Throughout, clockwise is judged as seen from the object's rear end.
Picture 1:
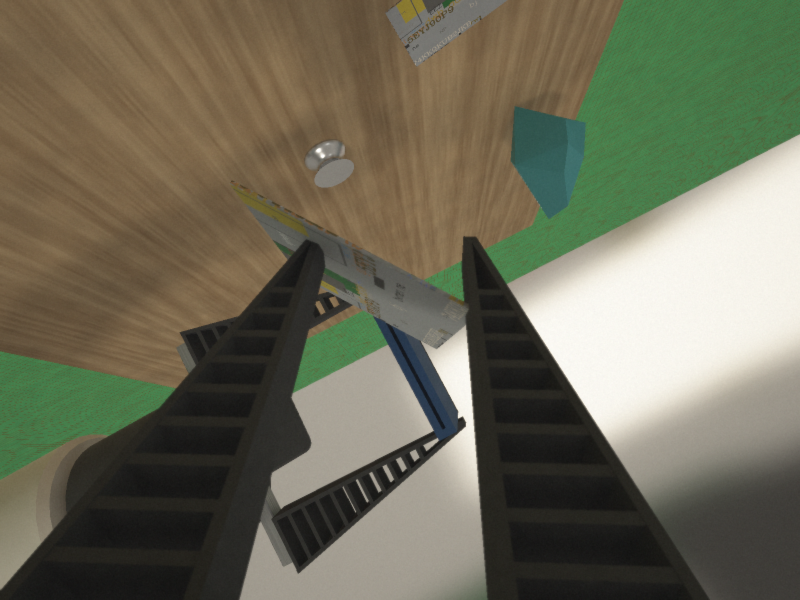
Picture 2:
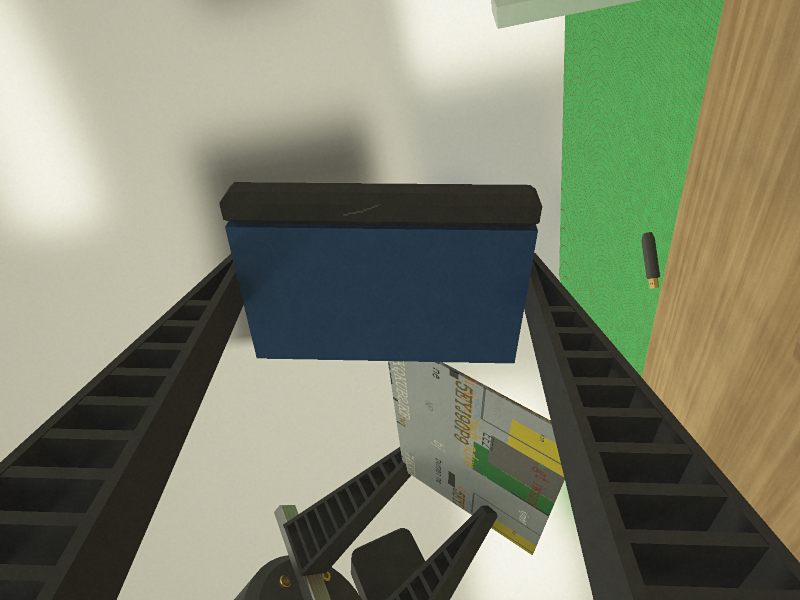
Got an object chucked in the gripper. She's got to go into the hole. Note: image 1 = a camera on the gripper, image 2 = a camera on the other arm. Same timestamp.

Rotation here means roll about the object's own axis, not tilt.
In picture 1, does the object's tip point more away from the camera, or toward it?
away

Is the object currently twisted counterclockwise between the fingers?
no
